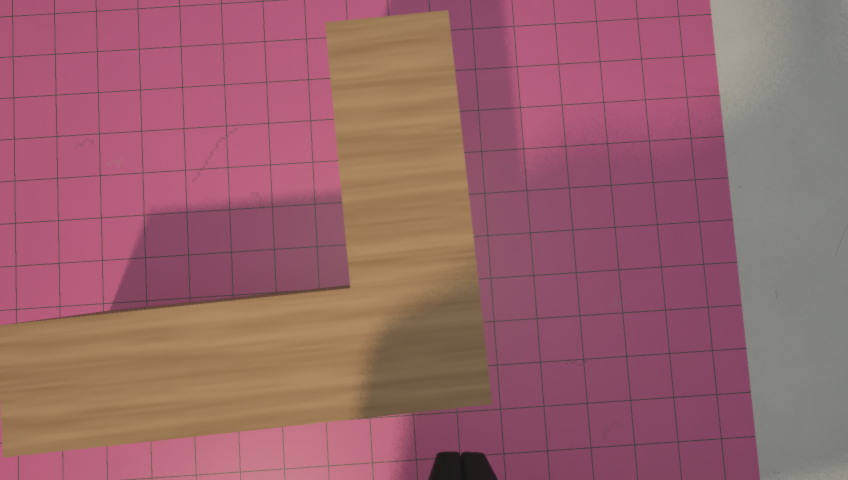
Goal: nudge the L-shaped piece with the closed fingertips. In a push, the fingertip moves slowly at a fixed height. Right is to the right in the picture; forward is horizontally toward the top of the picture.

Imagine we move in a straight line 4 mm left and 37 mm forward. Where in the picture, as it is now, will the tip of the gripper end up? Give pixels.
[443, 305]

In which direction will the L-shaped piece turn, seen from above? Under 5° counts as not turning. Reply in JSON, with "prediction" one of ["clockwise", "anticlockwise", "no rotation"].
{"prediction": "anticlockwise"}

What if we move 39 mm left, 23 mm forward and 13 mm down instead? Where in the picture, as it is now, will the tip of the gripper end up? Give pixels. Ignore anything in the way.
[312, 355]

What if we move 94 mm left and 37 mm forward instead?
[74, 305]

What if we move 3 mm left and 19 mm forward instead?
[449, 381]
